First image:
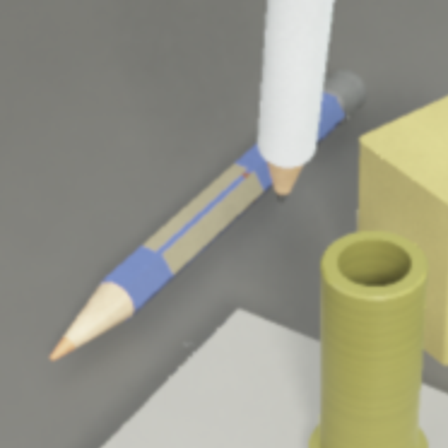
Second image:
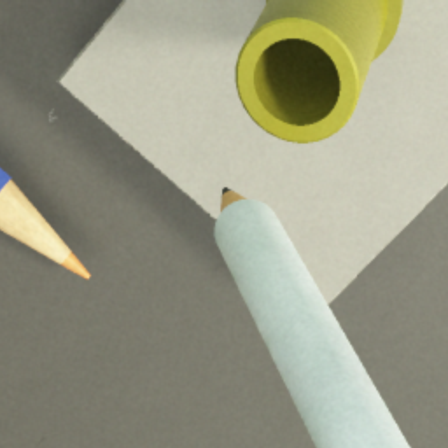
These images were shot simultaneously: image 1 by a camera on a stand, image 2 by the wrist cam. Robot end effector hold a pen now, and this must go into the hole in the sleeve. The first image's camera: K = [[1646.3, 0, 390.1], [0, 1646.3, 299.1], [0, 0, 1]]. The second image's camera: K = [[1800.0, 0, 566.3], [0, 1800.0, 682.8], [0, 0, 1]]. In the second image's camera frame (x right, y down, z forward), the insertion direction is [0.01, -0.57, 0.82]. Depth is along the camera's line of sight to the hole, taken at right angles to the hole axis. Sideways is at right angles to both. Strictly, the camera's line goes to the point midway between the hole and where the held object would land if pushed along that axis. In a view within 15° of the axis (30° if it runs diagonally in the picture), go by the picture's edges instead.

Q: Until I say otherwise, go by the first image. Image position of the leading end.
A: (281, 201)
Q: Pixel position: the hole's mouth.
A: (374, 262)
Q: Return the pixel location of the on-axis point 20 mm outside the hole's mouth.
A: (377, 156)
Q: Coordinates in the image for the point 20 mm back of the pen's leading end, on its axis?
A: (288, 124)
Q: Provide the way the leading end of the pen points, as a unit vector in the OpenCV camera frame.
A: [-0.11, 0.50, 0.86]
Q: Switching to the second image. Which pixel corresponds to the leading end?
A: (225, 190)
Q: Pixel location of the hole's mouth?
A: (297, 82)
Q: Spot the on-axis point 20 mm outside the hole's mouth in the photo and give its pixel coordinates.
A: (275, 130)
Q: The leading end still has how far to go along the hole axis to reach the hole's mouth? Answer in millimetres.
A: 6.8 mm
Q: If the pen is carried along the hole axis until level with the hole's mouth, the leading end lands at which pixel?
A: (233, 173)
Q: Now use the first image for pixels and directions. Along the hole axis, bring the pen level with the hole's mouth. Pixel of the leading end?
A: (281, 235)
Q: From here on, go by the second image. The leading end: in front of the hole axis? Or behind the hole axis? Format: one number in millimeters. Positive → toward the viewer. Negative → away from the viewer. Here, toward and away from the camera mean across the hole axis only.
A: -15.5
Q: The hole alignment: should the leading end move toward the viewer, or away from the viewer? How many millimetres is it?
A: 15.5 mm toward
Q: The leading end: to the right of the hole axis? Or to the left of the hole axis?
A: Left
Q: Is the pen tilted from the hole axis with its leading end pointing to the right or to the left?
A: Left
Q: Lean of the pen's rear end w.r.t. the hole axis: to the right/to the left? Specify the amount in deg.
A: 17° right
